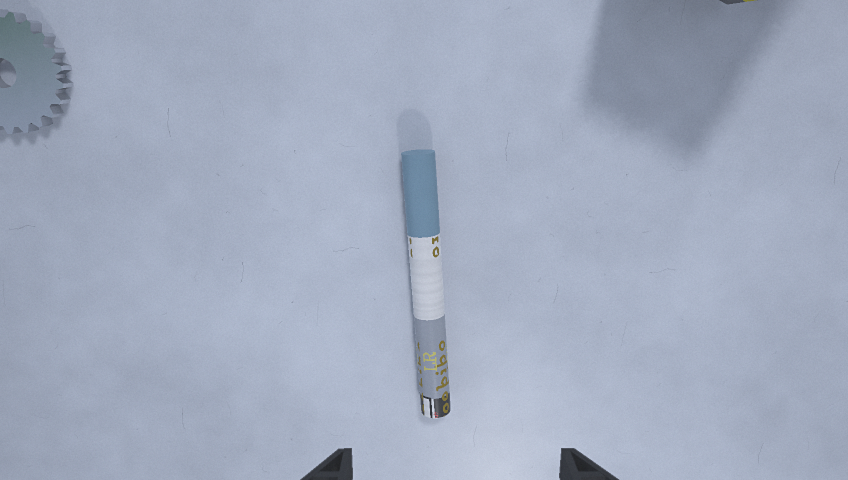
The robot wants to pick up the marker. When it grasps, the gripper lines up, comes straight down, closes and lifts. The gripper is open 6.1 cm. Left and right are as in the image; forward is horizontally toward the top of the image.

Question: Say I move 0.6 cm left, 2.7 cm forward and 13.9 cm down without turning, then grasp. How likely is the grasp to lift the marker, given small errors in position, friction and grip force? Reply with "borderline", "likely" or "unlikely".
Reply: likely
